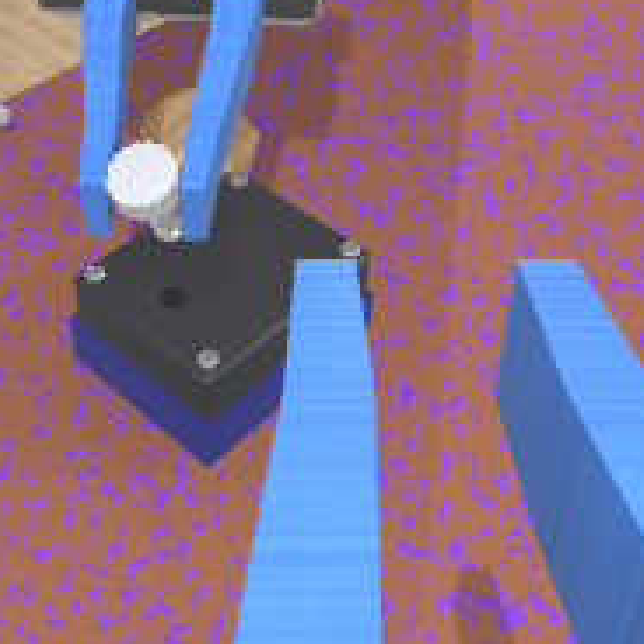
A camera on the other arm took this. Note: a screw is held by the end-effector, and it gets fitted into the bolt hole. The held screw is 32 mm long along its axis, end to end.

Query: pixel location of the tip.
(170, 229)
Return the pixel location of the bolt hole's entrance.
(174, 297)
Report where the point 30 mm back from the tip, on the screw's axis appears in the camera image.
(143, 176)
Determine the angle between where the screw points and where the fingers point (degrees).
104°
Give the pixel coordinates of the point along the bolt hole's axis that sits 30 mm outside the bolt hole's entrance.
(172, 221)
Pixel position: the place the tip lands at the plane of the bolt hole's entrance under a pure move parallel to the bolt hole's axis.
(172, 293)
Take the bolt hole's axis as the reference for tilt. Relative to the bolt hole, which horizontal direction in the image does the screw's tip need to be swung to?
Left
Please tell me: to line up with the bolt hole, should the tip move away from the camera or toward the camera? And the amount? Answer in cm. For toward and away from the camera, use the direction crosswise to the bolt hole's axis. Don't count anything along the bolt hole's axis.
Toward, 0.15 cm
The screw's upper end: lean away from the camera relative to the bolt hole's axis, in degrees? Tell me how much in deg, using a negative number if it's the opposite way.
-20
